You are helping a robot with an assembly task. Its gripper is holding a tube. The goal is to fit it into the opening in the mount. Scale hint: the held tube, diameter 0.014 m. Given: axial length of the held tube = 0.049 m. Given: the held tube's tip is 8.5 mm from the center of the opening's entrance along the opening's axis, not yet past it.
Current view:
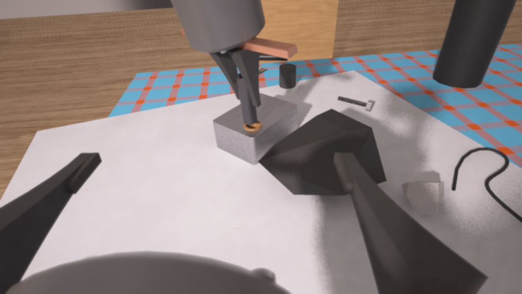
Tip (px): (250, 120)
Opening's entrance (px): (252, 124)
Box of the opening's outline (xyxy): [245, 120, 259, 128]
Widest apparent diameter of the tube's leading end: 14 px
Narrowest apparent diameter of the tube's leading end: 9 px
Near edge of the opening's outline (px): (253, 128)
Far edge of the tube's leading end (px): (249, 115)
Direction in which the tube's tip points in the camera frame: [0.08, 0.72, 0.69]
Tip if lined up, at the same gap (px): (252, 117)
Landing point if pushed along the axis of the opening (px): (250, 127)
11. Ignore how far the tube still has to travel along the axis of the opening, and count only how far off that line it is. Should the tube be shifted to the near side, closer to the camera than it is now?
No
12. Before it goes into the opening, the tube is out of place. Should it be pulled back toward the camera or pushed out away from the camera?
Pushed out
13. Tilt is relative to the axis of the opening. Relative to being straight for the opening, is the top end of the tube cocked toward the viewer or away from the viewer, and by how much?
Toward the viewer, 7°
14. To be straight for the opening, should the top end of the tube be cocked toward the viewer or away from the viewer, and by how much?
Away from the viewer, 7°
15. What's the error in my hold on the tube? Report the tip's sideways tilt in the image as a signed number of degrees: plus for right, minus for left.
2°
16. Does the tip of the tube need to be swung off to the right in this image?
No.
